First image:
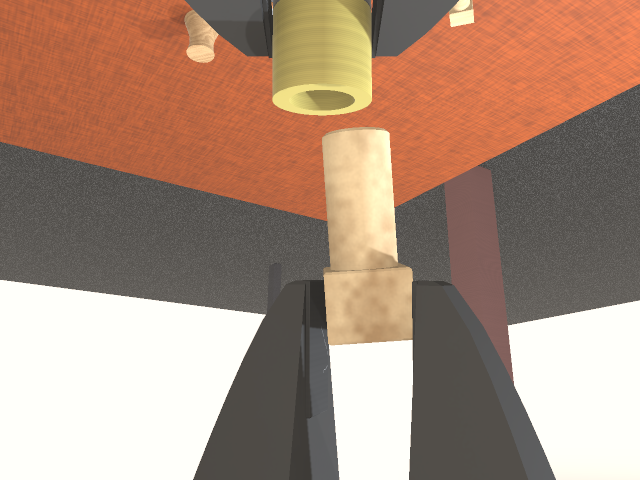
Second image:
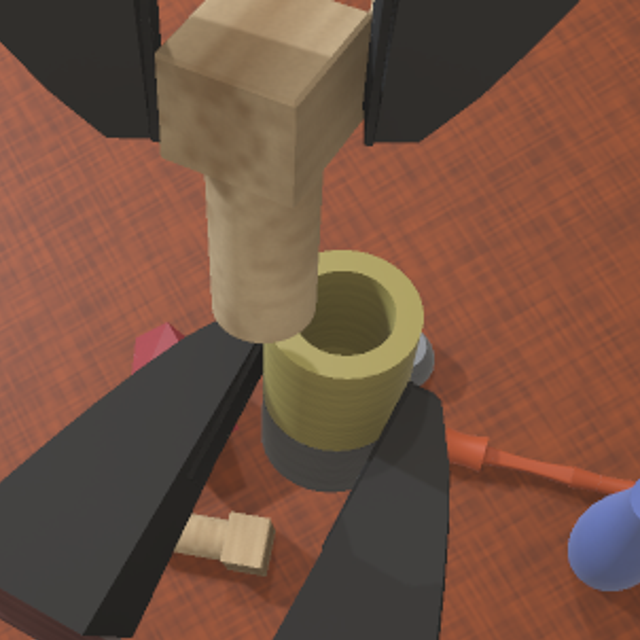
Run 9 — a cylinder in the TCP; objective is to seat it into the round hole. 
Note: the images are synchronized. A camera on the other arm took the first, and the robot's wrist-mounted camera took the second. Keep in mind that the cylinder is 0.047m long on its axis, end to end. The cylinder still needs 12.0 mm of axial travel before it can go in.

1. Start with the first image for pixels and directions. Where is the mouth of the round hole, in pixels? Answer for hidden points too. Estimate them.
(322, 100)
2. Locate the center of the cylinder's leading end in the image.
(355, 133)
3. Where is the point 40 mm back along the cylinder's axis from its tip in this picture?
(366, 304)
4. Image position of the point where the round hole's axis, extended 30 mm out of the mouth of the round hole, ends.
(322, 216)
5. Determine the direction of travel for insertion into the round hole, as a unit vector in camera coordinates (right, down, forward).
[0.00, -1.00, 0.07]
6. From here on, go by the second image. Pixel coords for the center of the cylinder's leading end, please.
(264, 306)
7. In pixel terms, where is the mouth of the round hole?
(344, 312)
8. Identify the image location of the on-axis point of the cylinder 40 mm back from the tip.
(263, 82)
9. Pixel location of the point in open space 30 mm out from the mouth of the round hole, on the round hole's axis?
(361, 184)
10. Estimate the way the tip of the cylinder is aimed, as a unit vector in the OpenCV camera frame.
[0.03, 0.54, 0.84]
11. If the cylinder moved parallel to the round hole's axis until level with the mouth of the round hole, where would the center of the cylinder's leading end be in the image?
(262, 351)
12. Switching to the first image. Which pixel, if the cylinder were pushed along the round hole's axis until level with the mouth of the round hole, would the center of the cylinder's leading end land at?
(354, 82)
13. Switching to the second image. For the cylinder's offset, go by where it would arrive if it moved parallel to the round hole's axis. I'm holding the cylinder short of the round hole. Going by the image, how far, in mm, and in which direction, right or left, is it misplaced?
12.6 mm, left
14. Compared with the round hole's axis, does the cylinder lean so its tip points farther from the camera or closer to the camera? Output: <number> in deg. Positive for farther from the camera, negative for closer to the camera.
-6
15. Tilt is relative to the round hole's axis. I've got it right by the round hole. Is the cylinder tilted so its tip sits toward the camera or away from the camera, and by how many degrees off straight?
Tip toward the camera, 6°
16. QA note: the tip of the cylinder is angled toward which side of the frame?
Right
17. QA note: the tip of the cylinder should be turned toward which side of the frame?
Left
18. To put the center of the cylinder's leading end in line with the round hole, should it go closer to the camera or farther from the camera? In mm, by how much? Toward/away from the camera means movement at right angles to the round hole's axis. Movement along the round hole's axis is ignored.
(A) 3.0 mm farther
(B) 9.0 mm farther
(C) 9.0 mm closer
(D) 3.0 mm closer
B
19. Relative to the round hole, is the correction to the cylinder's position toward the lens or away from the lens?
Away from the lens
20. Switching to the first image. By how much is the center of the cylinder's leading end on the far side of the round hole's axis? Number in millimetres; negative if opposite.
-13.2
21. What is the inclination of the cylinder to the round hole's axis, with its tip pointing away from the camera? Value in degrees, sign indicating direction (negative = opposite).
-5
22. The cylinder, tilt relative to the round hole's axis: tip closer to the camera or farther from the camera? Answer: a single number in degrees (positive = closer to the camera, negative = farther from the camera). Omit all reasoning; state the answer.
5
